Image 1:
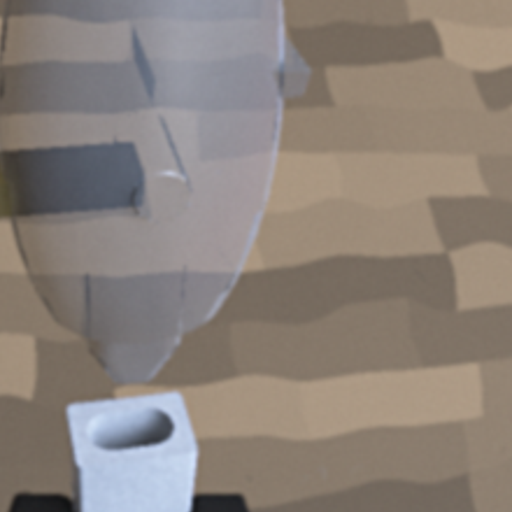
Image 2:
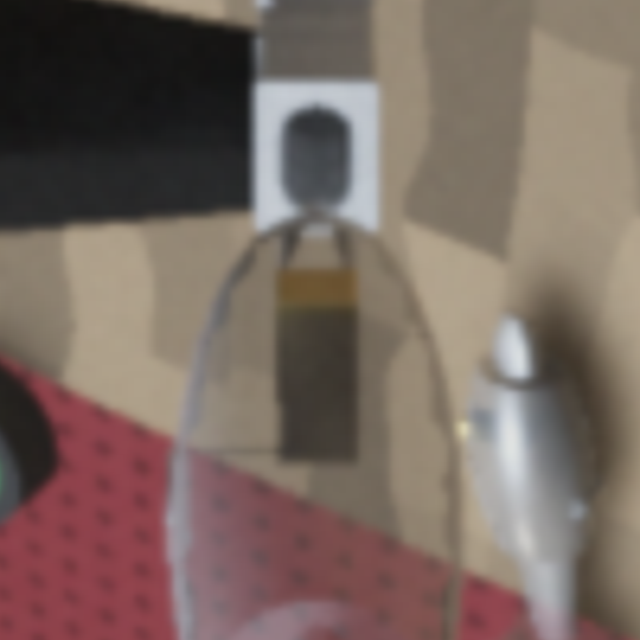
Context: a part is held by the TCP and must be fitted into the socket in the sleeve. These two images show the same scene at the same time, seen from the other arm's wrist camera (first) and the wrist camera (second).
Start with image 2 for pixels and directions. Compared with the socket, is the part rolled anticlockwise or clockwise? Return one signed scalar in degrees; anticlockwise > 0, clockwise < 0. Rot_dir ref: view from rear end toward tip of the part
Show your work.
Across its tip, its midline runs from [300, 226] to [333, 226]
Matched to the socket, that would run from [300, 226] to [333, 226]
So it's rolled about 0°
Final answer: 0

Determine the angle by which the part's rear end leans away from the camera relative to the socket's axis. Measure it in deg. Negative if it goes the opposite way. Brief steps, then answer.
If it were straight, the part would be seen about 33° from end-on
It's seen about 33° from end-on
Its rear end leans 33 - 33 = 0°
Final answer: 0

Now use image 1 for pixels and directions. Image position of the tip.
[132, 374]

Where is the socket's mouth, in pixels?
[130, 428]

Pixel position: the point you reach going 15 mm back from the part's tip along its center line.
[137, 228]

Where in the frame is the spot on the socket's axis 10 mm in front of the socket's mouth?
[133, 348]

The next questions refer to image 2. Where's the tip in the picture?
[316, 226]

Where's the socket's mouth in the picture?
[316, 159]

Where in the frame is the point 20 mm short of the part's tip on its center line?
[317, 453]

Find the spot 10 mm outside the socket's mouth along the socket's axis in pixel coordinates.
[316, 256]

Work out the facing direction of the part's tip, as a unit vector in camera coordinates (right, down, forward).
[-0.03, -0.45, 0.89]

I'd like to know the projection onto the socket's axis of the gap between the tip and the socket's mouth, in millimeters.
7.0

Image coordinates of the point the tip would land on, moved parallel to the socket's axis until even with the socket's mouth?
[316, 159]

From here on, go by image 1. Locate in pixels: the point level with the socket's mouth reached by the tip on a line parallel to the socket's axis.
[130, 428]
